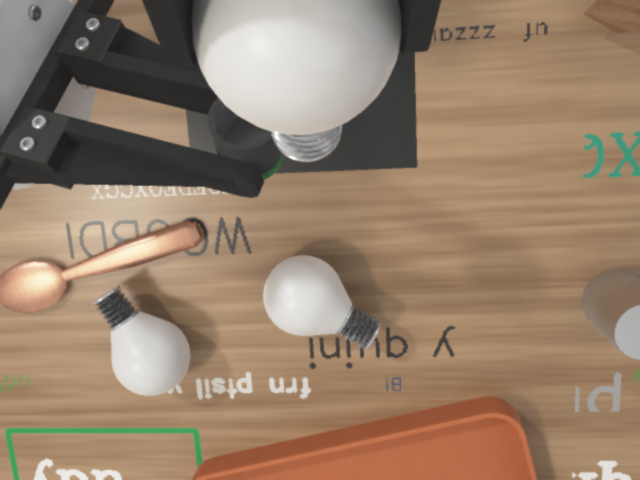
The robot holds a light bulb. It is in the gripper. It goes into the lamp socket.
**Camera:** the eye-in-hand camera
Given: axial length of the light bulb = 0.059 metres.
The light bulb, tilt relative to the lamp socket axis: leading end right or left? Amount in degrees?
1° right
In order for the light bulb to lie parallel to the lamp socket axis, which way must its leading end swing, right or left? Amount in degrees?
1° left
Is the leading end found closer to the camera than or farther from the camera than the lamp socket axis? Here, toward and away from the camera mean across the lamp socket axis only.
Closer
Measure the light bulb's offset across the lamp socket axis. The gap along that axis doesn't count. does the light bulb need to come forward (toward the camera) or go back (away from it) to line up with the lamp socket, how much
back, 23.1 mm
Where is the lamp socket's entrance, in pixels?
(243, 117)
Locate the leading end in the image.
(307, 132)
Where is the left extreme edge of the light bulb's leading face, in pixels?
(275, 137)
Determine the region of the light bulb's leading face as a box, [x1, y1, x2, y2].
[275, 104, 338, 160]
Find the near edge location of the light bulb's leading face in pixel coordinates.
(311, 160)
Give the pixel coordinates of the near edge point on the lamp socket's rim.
(247, 144)
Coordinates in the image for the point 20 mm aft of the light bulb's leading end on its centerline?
(302, 86)
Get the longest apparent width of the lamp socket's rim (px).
62
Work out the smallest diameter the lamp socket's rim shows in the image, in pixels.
54
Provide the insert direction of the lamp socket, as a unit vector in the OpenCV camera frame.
[0.01, 0.34, 0.94]
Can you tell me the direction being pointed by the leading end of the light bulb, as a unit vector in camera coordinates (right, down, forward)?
[0.03, 0.34, 0.94]
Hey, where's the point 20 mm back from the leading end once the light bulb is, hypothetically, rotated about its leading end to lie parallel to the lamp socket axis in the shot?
(304, 86)
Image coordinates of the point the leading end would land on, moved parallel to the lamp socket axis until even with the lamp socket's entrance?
(309, 181)
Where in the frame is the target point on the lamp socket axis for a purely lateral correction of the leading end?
(230, 60)
